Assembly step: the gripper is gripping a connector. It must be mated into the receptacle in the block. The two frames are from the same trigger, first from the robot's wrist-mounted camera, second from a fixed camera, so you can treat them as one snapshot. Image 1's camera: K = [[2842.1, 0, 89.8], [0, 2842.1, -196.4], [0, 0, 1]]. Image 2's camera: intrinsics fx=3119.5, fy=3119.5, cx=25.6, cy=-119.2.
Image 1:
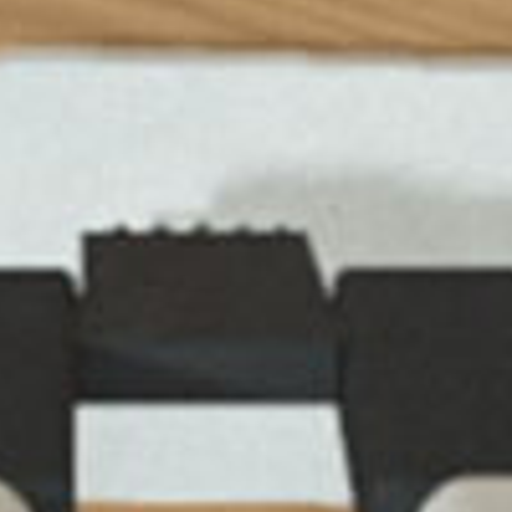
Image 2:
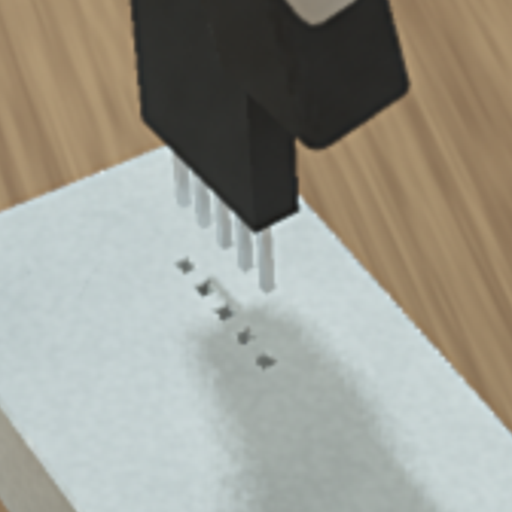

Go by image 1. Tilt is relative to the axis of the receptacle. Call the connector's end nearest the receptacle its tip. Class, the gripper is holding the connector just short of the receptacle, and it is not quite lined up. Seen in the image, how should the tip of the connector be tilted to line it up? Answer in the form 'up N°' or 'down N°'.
down 4°

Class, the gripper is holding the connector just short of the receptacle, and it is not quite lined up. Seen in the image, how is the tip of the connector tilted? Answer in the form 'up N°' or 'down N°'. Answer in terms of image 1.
up 4°

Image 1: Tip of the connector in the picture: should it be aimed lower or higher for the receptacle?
lower

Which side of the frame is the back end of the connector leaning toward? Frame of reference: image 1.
Left

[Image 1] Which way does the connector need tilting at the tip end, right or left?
Left

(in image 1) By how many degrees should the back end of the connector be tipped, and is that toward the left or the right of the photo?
4°, toward the right.

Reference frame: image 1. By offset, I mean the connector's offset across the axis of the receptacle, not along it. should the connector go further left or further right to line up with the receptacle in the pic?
further right

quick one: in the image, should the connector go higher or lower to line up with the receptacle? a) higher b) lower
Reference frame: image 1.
b
